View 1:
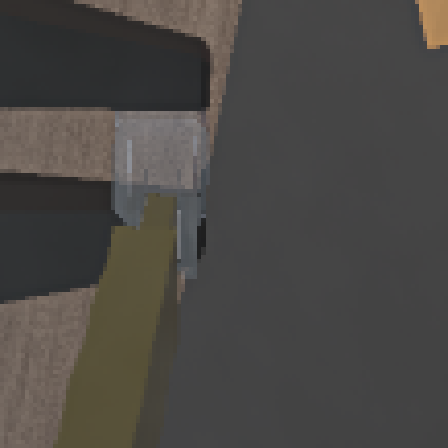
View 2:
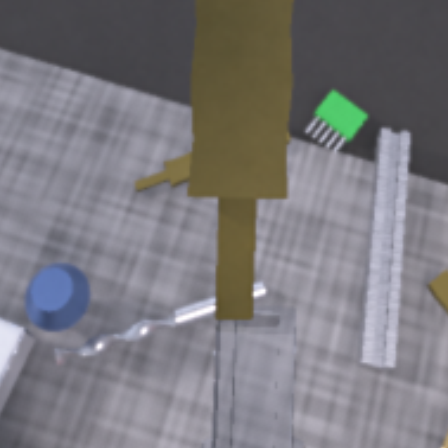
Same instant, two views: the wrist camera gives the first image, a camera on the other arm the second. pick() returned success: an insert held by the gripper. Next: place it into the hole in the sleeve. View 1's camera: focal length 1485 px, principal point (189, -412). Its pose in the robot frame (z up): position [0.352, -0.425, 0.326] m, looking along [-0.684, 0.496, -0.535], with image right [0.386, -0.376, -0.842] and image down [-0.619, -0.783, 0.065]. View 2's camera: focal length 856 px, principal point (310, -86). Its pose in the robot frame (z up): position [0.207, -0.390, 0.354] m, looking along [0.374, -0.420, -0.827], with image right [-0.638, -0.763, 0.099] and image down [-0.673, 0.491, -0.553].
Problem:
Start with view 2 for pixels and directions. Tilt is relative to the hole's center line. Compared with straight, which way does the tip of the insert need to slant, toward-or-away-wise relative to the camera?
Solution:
Toward the camera
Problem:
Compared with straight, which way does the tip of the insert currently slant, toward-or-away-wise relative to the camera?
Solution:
Away from the camera
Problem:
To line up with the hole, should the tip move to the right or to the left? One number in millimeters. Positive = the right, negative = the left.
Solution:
2
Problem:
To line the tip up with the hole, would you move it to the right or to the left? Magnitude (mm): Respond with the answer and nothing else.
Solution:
right, 2 mm
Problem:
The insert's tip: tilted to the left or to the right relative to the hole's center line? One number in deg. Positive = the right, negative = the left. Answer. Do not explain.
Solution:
0
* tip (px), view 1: (162, 213)
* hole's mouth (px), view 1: (161, 236)
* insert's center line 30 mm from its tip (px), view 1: (120, 397)
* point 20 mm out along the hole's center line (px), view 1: (164, 352)
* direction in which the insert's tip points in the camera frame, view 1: [0.09, -0.04, 1.00]
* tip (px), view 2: (234, 313)
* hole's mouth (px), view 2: (257, 319)
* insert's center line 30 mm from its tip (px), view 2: (244, 27)
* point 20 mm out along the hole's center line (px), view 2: (265, 124)
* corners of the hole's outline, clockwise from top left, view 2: (237, 311), (279, 313), (278, 326), (234, 325)
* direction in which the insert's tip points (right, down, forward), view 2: [-0.04, 1.00, 0.06]
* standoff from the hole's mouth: 1 mm
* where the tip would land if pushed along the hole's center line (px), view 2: (234, 318)
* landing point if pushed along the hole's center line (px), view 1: (162, 210)
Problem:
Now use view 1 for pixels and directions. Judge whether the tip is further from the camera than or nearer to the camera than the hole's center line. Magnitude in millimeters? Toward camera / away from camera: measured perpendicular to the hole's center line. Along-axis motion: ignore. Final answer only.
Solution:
nearer, 2 mm
